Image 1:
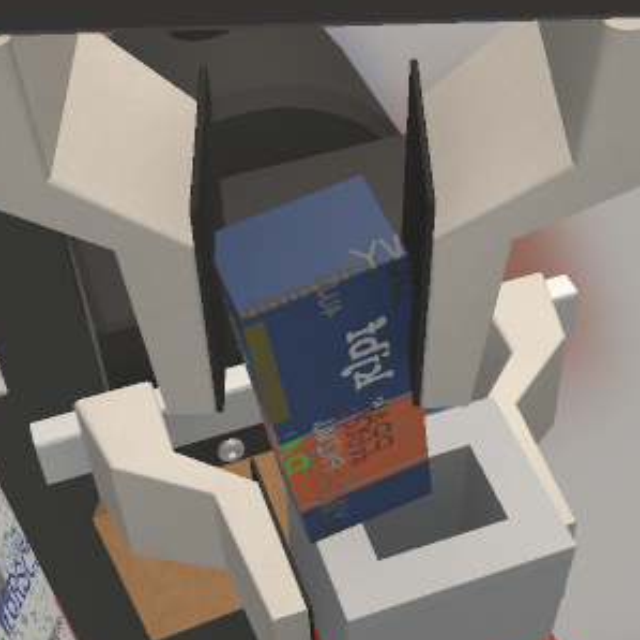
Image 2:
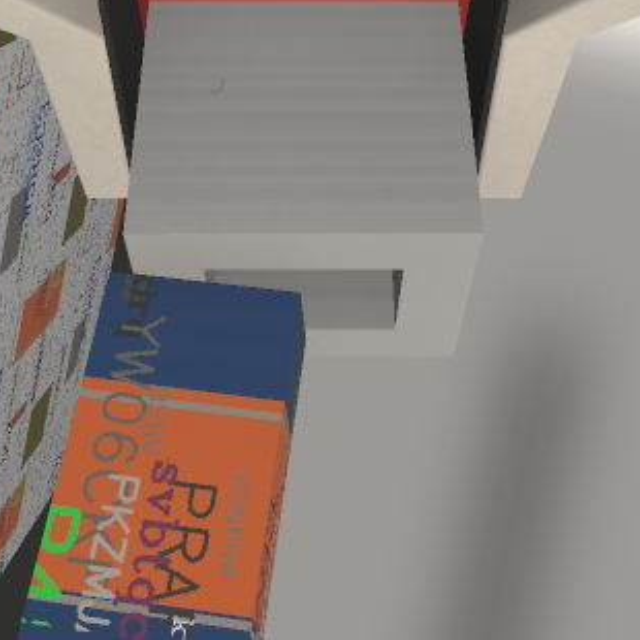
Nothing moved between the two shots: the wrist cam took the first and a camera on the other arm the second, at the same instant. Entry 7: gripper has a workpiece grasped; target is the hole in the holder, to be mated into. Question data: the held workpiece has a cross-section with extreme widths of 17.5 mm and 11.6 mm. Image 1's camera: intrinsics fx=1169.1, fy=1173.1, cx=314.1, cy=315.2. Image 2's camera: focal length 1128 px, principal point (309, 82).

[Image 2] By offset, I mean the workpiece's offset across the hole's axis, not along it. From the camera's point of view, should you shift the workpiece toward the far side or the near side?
The far side
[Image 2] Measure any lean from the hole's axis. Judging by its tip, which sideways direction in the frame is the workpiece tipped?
Right
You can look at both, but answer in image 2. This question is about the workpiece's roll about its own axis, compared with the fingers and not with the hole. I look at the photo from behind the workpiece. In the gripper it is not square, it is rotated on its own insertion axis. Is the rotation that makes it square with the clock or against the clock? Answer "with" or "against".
with
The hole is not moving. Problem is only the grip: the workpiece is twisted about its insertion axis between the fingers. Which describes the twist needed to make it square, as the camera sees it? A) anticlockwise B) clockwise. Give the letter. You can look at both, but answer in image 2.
B
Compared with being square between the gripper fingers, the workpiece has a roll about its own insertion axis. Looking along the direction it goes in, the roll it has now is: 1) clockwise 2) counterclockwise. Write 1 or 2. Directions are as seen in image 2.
2
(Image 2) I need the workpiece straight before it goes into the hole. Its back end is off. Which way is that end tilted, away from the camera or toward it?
Away from the camera.
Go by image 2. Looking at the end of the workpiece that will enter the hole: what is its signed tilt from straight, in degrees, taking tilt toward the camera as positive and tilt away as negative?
5°
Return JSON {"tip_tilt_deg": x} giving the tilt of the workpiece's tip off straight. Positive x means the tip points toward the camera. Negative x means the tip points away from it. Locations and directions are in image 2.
{"tip_tilt_deg": 5}
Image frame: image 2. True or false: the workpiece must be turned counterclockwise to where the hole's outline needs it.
False
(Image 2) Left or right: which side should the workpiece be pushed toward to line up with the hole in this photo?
right
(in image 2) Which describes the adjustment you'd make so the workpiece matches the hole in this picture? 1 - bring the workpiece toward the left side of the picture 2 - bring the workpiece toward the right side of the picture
2
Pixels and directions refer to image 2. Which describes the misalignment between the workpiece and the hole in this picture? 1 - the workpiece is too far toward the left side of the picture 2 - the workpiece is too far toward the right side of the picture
1
